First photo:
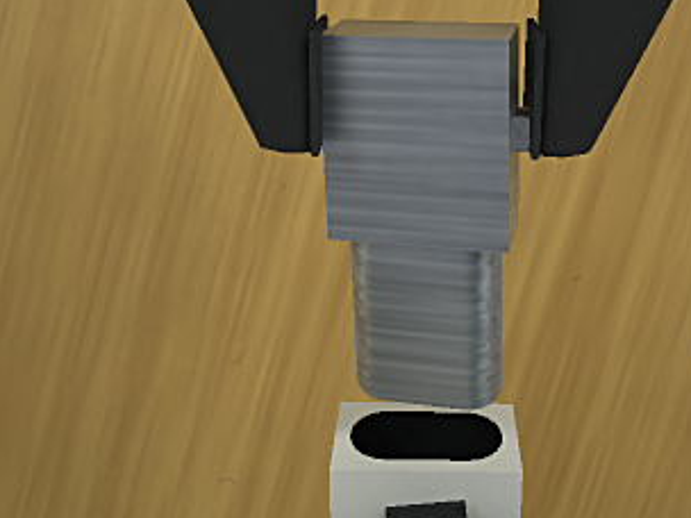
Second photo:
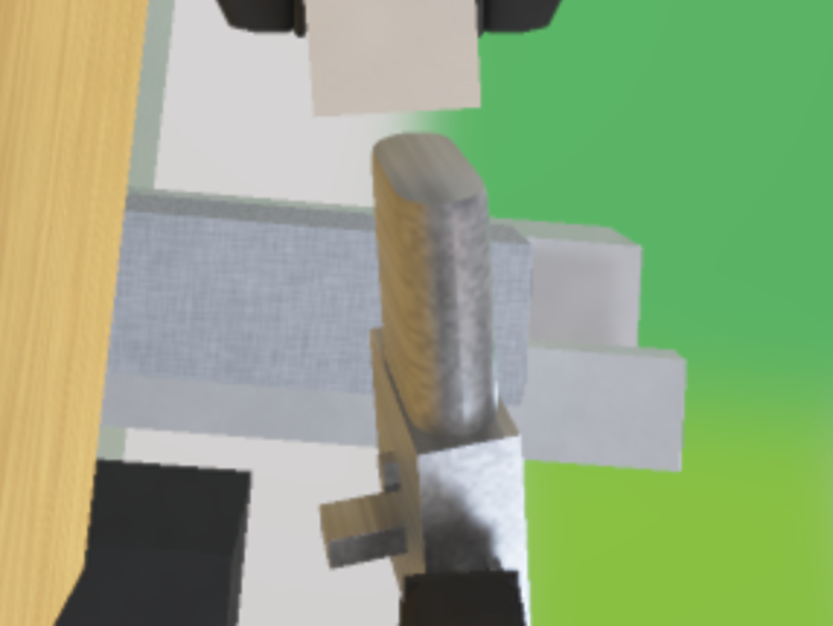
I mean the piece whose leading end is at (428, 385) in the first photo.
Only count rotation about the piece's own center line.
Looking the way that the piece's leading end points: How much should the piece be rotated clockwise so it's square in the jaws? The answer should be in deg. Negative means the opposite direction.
-12
